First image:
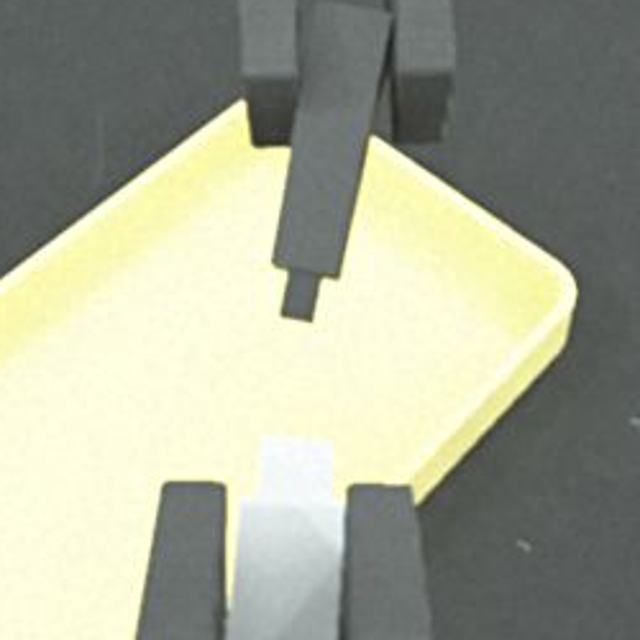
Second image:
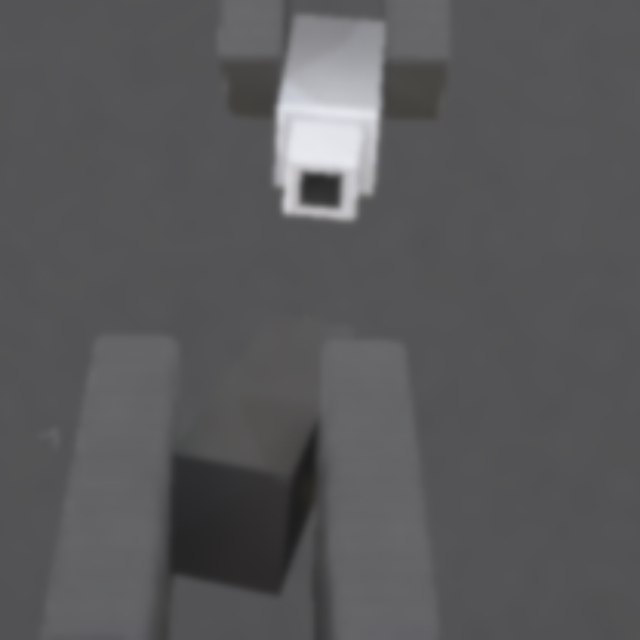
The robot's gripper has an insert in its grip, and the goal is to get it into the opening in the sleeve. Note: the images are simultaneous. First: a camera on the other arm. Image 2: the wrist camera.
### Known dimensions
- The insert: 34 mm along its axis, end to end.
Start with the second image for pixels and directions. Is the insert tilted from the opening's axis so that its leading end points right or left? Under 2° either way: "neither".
right

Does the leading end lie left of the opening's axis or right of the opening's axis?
right

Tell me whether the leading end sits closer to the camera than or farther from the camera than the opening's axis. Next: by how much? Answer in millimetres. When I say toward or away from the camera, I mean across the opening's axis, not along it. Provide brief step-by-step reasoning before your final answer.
The second image: leading end at (323, 340), opening at (320, 190)
The first image: leading end at (295, 321), opening at (299, 449)
Let g be the gap along the axis, d the offset away from the second image's camera, and s the offset to the right in the second image
s ≈ 1.9 mm
In the second image it looks 12.7 mm out along the axis: 0.6 g + 0.8 d - 0.01 s = 12.7
In the first image it looks 12.9 mm out along the axis: 0.95 g - 0.31 d - 0.03 s = 12.9
Solving: g = 15.1 mm, d = 4.6 mm
=> farther, 4.6 mm

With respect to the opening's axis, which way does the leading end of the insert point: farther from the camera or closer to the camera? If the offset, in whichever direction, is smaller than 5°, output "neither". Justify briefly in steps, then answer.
Leading end at (323, 340)
30 mm back along its center line: (240, 495)
If it were straight, that would be at (290, 628)
The difference has a component of 101.2 px closer to the camera
At about 10.37 px/mm, that's 101.2 / 10.37 = 9.8 mm
Its tail end leans asin(9.8 / 30) = 19° that way, so its leading end points farther from the camera
=> farther
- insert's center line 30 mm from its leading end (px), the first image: (349, 53)
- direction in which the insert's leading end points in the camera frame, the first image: [-0.19, 0.94, -0.29]
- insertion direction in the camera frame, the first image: [-0.06, 0.80, -0.60]
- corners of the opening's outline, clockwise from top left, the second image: (300, 170), (343, 174), (340, 209), (298, 205)
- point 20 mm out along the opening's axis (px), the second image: (302, 334)
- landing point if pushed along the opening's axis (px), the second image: (335, 231)
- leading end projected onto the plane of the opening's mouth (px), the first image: (284, 464)

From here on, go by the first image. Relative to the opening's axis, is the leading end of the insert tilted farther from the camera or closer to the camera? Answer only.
farther

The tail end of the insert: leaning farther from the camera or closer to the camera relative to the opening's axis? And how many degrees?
closer, 20°

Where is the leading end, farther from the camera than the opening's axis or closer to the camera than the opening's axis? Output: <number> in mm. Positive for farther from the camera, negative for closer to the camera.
+4.7

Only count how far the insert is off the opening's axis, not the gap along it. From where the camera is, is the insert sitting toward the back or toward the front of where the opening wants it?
back
